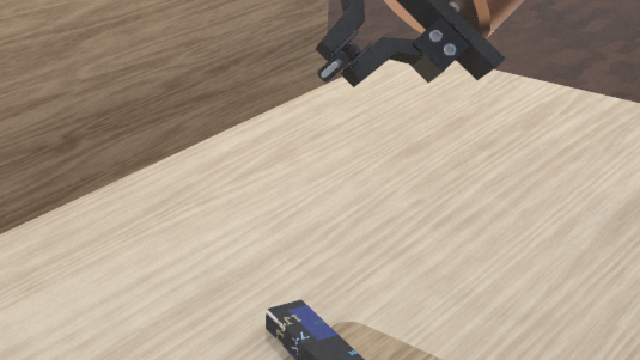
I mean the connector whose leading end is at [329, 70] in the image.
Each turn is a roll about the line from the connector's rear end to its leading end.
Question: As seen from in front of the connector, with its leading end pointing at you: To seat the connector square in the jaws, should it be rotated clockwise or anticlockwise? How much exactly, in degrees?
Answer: 4 degrees anticlockwise
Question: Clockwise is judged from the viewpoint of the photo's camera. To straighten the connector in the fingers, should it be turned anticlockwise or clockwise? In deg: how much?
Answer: 4 degrees anticlockwise
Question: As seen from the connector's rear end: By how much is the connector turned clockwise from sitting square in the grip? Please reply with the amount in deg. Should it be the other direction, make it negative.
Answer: -4
